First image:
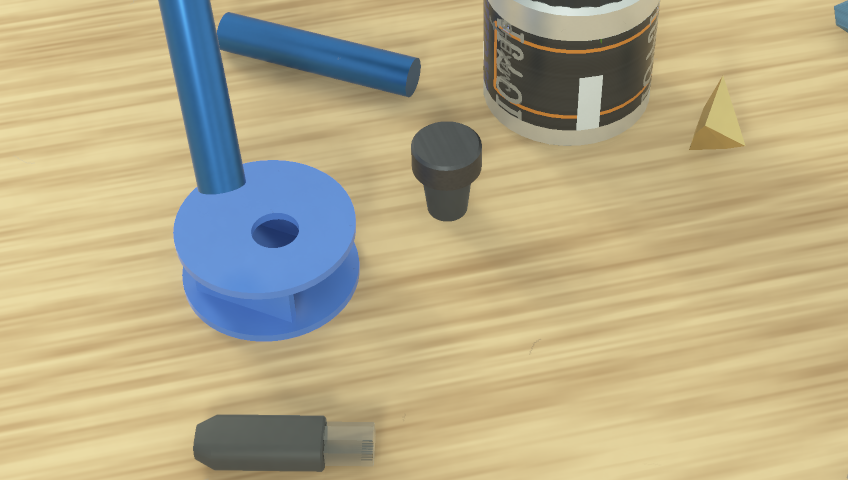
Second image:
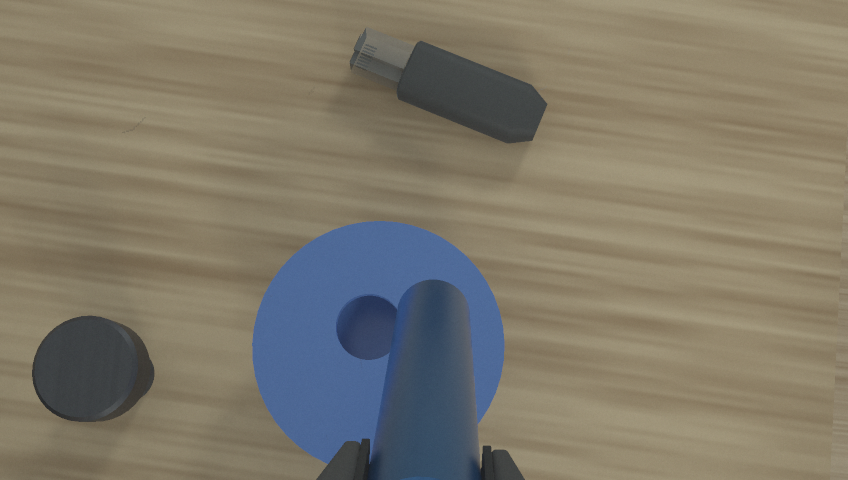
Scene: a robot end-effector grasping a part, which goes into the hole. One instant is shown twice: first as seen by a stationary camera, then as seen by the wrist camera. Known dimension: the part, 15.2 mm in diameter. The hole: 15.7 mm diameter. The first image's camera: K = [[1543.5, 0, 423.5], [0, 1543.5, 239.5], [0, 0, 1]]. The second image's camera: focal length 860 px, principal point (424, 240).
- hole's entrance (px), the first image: (275, 230)
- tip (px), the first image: (222, 185)
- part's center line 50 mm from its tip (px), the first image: (190, 29)
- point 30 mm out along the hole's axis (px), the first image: (266, 164)
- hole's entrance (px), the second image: (368, 326)
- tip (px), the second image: (433, 314)
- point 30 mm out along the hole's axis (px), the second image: (361, 310)
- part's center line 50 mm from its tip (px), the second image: (427, 424)
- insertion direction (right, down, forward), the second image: [-0.01, 0.21, 0.98]
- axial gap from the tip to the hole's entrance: 26.1 mm
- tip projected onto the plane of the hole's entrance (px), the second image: (430, 327)
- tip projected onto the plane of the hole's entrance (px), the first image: (231, 242)
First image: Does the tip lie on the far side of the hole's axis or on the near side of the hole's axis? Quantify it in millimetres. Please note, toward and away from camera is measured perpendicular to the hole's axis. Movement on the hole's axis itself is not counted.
near side, 2.4 mm
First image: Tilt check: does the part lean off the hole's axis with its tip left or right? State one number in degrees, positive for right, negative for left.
2
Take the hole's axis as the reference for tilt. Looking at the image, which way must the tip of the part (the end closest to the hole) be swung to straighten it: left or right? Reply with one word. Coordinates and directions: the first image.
left
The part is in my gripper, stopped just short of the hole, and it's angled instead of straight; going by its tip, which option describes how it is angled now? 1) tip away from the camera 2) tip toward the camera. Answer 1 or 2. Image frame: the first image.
2
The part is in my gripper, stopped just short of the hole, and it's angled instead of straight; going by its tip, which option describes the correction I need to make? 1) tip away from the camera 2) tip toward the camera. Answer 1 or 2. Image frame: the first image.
1
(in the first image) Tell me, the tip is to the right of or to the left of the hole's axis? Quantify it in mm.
left, 14.4 mm
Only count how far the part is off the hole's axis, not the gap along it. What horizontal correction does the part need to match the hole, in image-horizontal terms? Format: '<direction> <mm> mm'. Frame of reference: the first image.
right 14.4 mm
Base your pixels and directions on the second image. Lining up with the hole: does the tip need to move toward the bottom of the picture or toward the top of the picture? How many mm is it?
up, 0.3 mm
